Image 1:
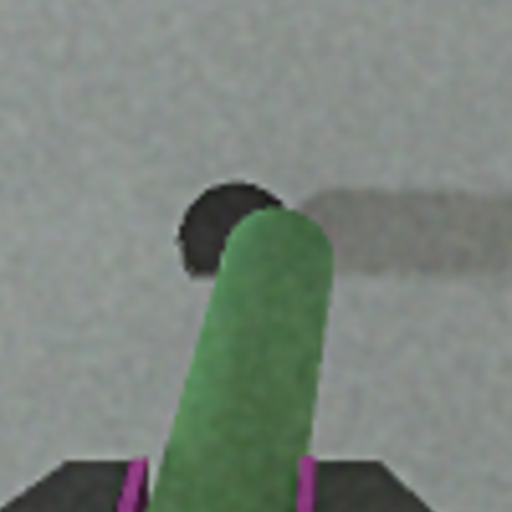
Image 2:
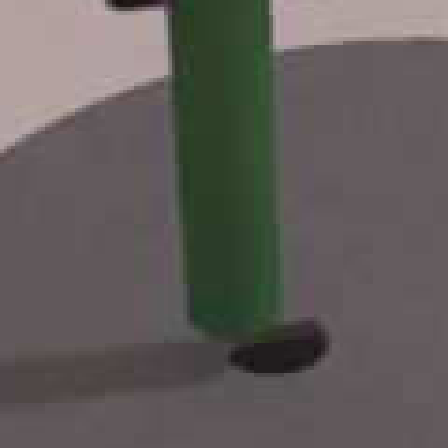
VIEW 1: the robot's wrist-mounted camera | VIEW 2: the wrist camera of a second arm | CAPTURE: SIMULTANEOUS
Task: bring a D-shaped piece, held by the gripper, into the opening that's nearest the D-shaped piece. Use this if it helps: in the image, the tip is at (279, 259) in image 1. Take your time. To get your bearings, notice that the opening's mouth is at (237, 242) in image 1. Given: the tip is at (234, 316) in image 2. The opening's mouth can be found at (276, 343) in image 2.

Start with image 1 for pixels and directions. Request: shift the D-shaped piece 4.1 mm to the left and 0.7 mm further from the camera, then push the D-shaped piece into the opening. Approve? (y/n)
No. Swing the D-shaped piece's rear end 2.5 deg to the right and 4.0 deg nearer to the camera, pivoting on its tip. Then make that move, and guide it straight in.
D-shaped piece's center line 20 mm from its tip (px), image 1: (255, 368)
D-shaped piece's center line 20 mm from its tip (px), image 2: (225, 147)
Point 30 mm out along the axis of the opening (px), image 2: (252, 99)
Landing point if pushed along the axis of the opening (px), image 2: (238, 349)
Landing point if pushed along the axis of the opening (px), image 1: (281, 241)
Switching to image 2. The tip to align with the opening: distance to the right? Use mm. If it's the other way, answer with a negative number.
4.1
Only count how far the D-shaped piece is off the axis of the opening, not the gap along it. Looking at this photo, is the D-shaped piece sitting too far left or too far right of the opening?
It's sitting too far left.
